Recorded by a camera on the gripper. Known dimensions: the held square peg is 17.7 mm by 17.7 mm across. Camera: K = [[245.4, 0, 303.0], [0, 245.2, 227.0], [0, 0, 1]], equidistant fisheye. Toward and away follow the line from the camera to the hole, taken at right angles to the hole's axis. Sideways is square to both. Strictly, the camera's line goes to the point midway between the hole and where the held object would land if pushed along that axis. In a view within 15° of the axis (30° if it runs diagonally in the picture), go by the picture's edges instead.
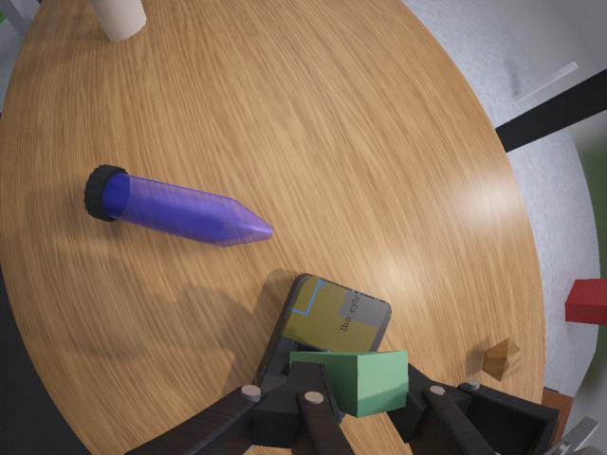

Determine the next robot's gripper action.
Swing the held square peg's tail end 16° to the left and 15° further from the camera, pivoting on its tip. Turn it 15° clockwise, as seen from its tail end. Then slide it straight in.

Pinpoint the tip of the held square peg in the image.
(306, 368)

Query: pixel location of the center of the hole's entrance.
(304, 364)

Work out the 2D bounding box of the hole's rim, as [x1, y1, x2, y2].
[281, 343, 327, 382]

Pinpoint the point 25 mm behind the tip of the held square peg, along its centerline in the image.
(327, 373)

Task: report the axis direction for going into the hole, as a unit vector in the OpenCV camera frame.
[-0.19, 0.11, 0.98]

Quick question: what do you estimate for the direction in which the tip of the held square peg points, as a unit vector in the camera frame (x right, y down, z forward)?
[-0.33, 0.43, 0.84]

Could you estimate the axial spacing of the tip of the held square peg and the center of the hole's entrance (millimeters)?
5.5

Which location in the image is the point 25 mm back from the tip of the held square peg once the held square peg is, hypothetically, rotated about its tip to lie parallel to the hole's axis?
(319, 393)

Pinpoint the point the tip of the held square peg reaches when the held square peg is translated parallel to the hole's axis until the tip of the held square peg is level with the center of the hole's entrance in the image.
(304, 364)
